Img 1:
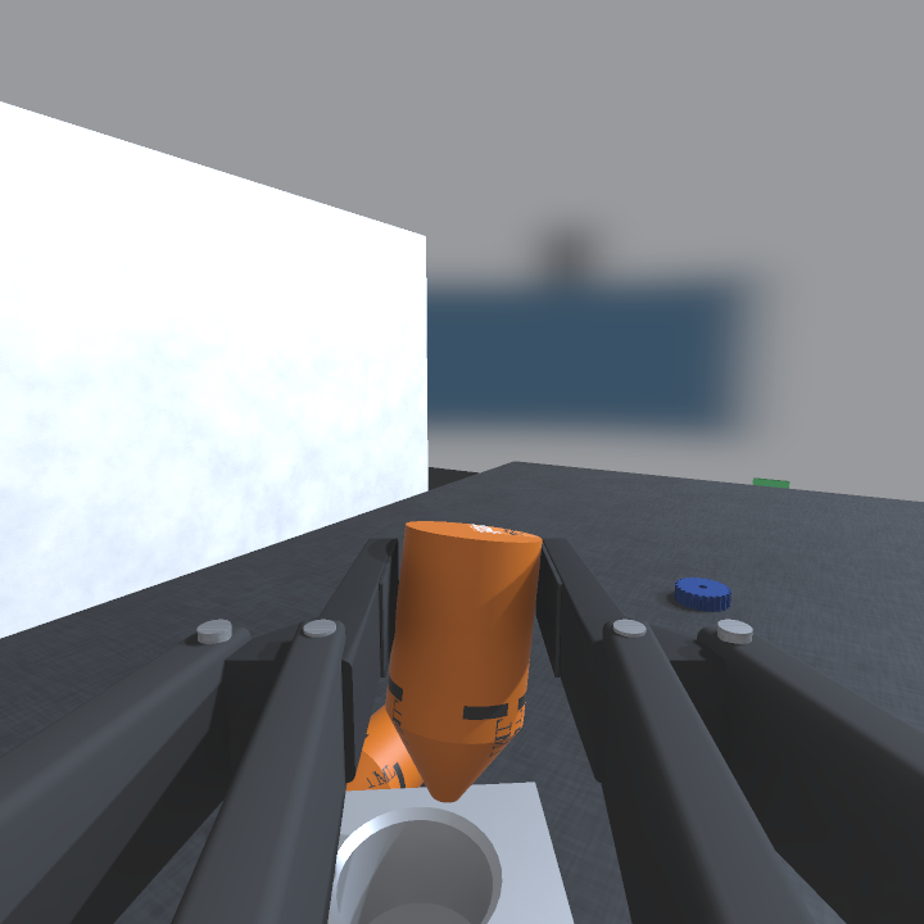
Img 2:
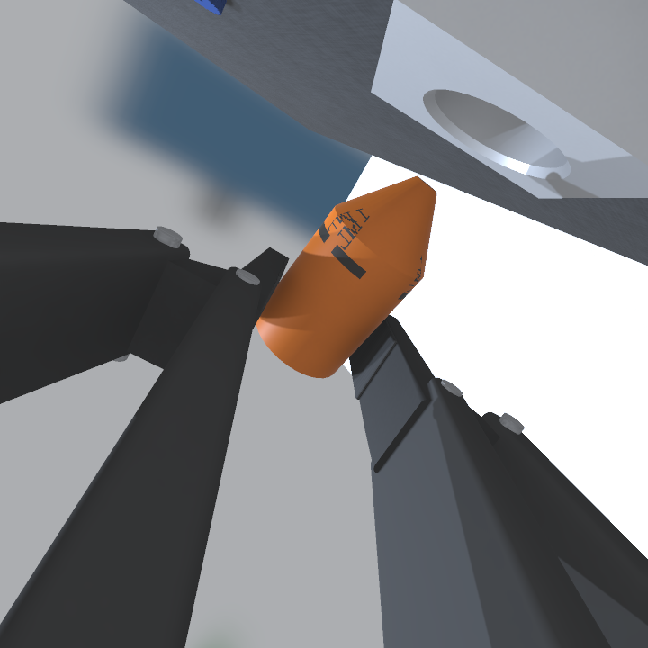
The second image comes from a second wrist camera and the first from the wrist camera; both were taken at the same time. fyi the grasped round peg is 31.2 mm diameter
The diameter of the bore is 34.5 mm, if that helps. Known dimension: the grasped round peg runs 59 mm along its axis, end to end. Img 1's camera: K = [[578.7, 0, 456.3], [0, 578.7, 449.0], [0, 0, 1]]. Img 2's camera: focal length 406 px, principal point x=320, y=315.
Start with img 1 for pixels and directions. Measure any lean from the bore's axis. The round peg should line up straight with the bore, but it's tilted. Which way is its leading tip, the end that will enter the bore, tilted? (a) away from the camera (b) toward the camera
b
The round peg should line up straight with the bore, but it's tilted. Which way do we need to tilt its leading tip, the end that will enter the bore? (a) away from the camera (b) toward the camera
a
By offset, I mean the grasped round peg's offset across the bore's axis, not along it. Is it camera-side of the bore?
No.
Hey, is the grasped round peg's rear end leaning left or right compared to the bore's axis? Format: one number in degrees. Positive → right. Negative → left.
7
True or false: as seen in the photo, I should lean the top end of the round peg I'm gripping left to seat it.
True
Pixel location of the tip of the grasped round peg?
x=445, y=794
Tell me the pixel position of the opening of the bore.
x=415, y=873
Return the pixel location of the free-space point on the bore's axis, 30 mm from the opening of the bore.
x=413, y=750
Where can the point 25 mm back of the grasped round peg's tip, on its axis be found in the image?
x=457, y=682
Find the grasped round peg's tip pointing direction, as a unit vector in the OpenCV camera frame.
[-0.11, 0.99, -0.03]
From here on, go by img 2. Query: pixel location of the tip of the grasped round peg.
x=427, y=184
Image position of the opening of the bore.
x=492, y=137
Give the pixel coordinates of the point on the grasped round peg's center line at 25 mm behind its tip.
x=366, y=258
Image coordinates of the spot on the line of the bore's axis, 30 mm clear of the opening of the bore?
x=421, y=247
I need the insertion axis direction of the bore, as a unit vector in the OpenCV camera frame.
[0.50, -0.83, -0.27]
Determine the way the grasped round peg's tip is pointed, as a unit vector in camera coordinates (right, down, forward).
[0.58, -0.70, -0.42]
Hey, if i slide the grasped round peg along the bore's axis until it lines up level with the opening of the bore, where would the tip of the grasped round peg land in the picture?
x=463, y=125
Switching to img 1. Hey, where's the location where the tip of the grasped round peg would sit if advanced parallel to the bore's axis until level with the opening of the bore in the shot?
x=445, y=856
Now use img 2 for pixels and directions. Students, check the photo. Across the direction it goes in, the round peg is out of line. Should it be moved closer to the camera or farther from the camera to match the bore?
Closer
